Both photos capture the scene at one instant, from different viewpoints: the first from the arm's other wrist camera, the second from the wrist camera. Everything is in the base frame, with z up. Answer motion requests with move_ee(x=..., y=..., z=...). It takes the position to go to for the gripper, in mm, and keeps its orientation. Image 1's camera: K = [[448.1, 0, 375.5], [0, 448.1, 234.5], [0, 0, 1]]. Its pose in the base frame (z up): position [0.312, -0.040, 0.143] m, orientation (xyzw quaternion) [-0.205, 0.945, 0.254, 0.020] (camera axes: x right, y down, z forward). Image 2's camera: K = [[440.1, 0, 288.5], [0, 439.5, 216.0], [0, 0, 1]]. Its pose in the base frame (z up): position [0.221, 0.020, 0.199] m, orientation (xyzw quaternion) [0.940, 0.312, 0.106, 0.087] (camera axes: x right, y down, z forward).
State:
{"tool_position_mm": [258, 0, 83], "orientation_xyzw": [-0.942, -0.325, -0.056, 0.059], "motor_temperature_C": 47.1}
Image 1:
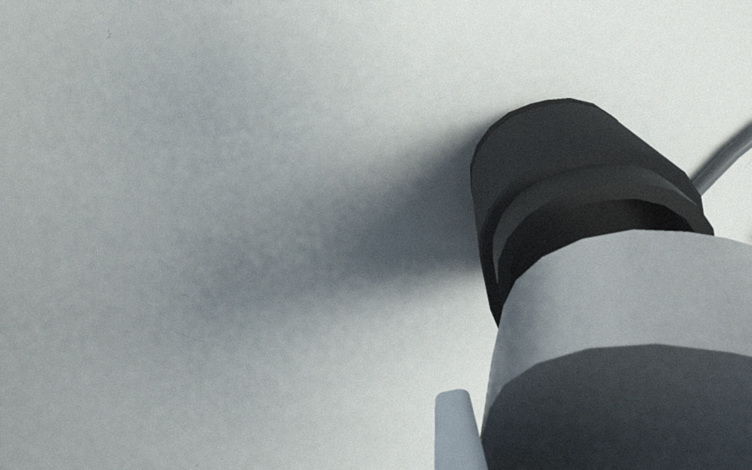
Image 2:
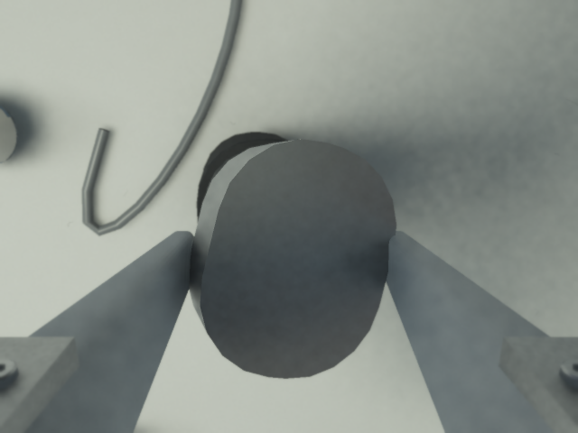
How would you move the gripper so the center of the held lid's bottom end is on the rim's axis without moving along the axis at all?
move_ee(x=258, y=0, z=83)
